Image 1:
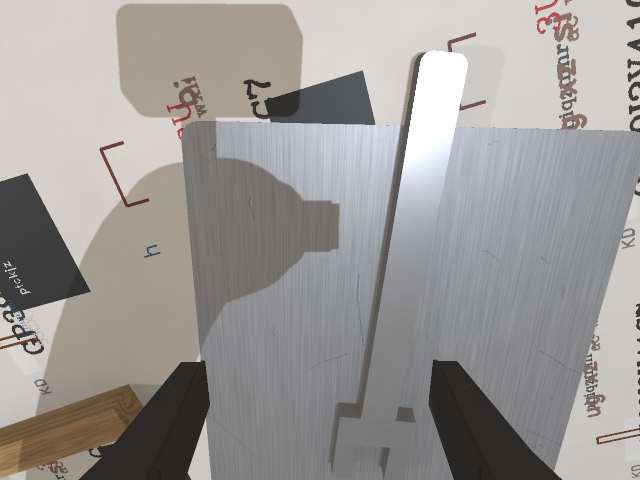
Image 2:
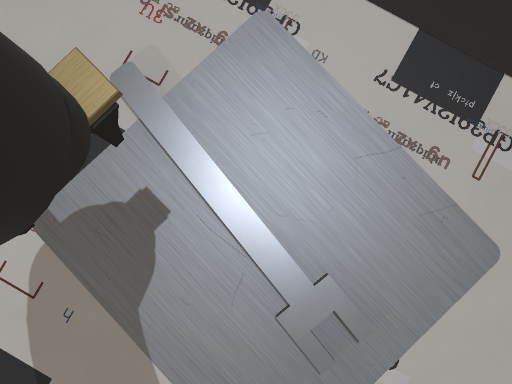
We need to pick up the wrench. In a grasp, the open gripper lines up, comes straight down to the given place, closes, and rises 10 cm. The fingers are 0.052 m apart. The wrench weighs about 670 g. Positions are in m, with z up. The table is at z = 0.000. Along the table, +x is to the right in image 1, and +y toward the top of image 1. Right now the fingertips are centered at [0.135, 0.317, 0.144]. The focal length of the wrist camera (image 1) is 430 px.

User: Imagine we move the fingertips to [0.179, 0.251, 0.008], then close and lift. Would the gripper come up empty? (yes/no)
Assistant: no
